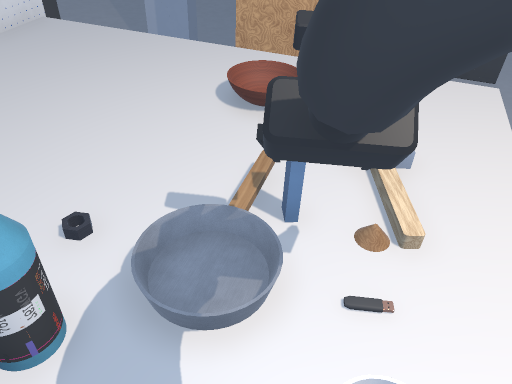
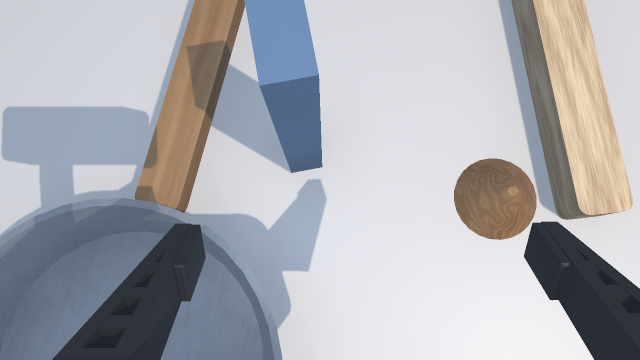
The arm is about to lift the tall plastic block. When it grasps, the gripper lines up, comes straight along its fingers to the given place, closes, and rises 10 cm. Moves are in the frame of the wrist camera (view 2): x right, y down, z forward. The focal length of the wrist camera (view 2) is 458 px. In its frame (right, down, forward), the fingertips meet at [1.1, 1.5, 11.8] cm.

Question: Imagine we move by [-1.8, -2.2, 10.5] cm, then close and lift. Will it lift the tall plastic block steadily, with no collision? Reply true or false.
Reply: false

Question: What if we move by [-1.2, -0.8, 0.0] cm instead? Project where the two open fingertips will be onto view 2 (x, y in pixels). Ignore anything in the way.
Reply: [158, 210] and [482, 208]

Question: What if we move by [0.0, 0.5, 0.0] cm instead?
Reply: [203, 259] and [527, 257]

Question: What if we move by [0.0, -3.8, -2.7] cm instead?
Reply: [168, 66] and [589, 62]

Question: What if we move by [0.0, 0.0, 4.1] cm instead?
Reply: [233, 225] and [473, 223]

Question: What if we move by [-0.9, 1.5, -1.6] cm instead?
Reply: [146, 317] and [520, 316]
